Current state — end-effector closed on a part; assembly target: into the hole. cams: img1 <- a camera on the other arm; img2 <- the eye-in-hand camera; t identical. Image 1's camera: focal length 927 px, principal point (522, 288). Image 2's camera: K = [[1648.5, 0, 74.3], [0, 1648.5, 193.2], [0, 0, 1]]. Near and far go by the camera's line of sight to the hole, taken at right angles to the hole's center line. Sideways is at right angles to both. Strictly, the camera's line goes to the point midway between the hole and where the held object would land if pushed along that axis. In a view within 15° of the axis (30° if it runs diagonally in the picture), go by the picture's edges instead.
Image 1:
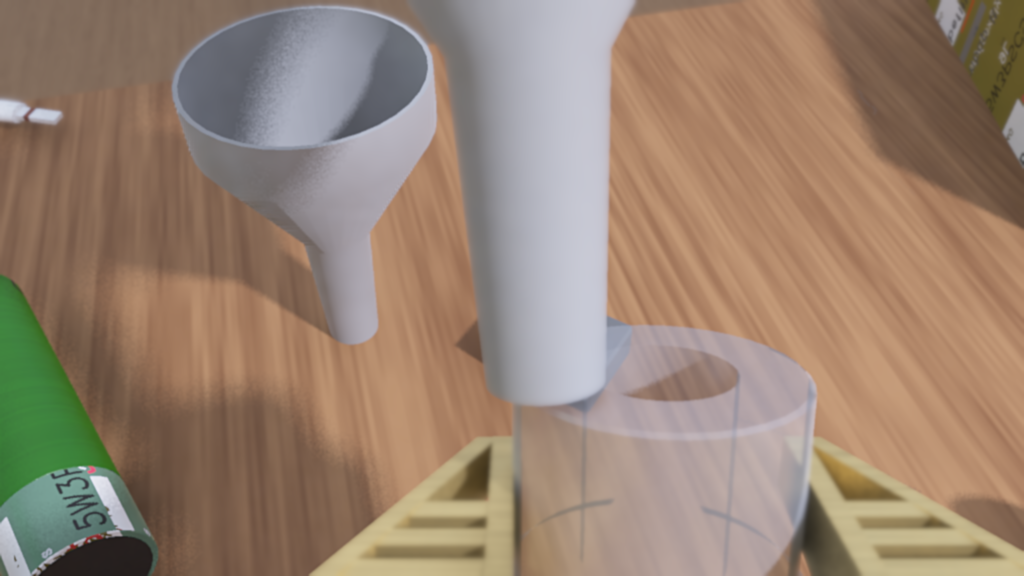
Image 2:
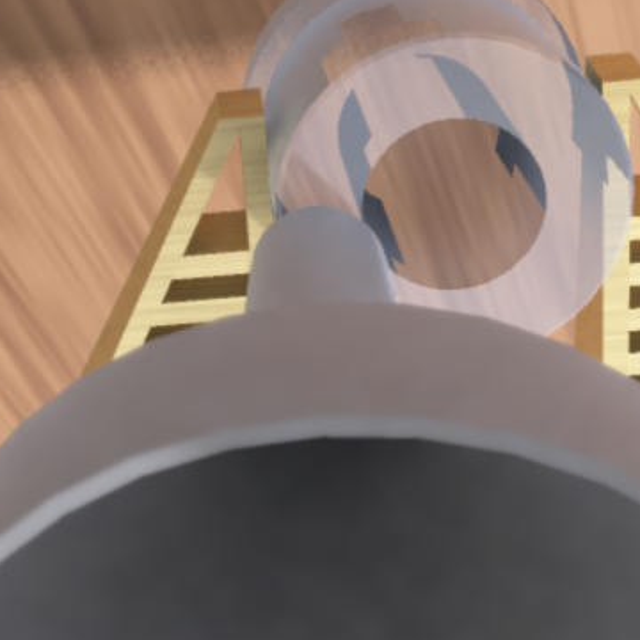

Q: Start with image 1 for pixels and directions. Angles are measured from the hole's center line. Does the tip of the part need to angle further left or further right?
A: Further left
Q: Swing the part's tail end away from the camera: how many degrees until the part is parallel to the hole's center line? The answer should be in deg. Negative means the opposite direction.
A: 1
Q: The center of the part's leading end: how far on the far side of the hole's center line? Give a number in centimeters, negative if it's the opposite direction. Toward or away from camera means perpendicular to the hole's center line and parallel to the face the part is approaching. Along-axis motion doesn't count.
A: -0.47
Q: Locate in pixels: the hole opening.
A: (661, 371)
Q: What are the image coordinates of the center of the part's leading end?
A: (545, 380)
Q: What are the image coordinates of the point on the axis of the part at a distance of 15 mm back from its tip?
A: (535, 205)
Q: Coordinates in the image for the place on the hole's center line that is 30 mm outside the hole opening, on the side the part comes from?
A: (677, 17)
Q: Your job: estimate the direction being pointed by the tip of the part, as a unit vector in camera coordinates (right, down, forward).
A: [0.06, 0.95, 0.30]
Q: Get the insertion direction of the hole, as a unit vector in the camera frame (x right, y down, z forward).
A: [0.00, 0.96, 0.28]
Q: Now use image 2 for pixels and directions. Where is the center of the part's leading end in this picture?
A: (318, 268)
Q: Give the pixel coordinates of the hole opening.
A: (453, 205)
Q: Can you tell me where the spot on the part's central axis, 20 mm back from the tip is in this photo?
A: (327, 391)
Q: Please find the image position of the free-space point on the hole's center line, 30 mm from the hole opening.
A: (539, 382)
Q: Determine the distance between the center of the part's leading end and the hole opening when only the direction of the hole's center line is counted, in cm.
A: 0.06
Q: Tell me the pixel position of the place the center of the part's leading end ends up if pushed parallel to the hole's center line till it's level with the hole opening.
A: (317, 265)
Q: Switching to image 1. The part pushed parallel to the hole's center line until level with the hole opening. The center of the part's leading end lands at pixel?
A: (545, 387)
